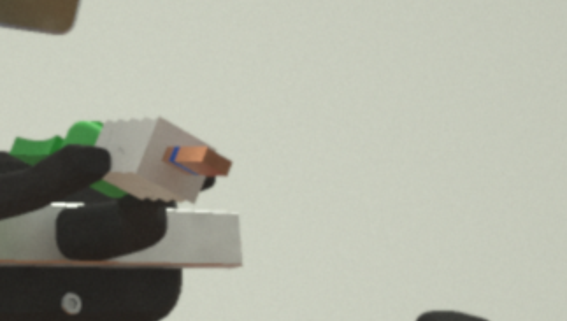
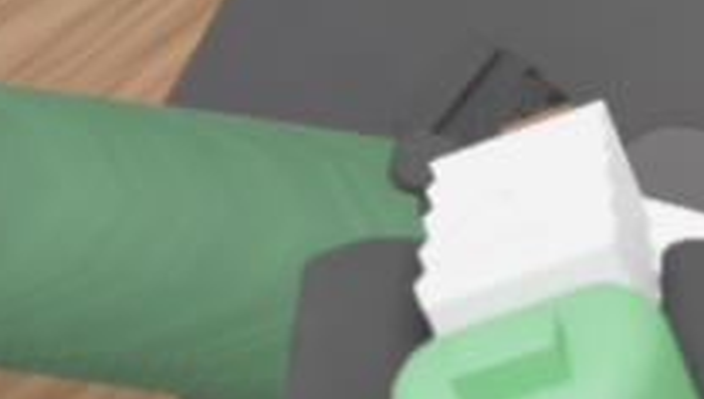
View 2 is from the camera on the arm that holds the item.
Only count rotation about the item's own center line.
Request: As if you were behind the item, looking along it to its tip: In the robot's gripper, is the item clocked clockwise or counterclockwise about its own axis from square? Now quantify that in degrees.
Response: Counterclockwise, 21°
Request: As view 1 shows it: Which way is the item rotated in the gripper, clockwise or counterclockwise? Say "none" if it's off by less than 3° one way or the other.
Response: Clockwise
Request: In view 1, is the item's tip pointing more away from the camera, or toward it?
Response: Toward
